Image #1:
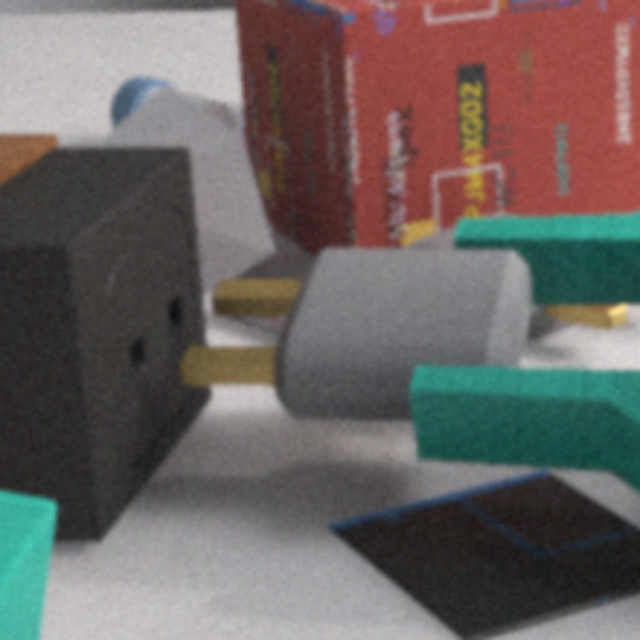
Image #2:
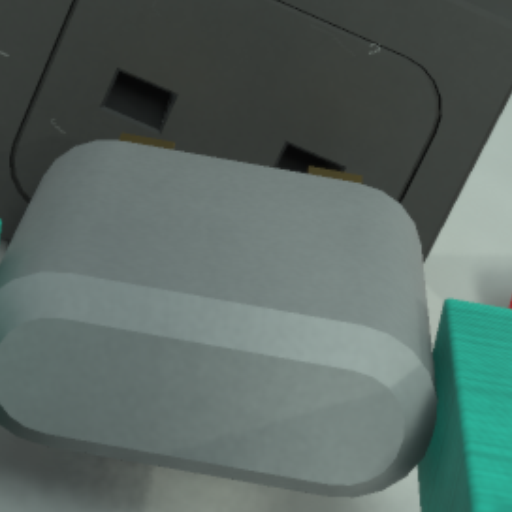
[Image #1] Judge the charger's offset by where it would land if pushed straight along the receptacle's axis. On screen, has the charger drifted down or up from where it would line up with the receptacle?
Up

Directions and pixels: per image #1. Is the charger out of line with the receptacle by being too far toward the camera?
No
